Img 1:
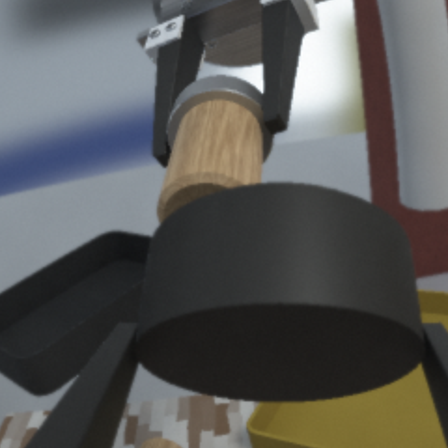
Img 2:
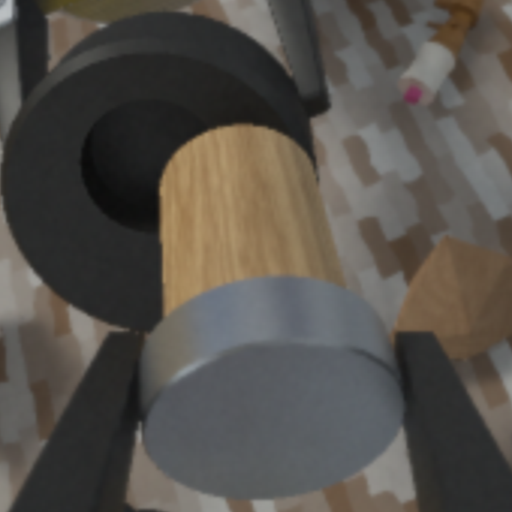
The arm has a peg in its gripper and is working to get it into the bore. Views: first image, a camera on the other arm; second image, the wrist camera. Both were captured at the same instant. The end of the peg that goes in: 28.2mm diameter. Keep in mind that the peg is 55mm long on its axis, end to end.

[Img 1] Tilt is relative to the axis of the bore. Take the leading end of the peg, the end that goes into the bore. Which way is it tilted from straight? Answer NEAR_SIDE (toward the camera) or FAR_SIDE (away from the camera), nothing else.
NEAR_SIDE
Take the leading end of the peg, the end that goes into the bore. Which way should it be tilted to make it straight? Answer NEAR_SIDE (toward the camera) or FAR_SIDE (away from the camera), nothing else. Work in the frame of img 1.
FAR_SIDE
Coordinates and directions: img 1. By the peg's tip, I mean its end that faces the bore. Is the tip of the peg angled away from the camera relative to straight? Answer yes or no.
no
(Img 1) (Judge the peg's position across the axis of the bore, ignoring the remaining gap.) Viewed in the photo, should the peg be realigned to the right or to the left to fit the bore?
Right
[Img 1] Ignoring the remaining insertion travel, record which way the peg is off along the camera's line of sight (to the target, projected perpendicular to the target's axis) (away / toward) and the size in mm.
Away, 7 mm
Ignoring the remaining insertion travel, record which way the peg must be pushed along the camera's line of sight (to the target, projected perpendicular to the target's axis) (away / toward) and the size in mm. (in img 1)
Toward, 7 mm
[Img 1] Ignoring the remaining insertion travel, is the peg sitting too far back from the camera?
Yes.
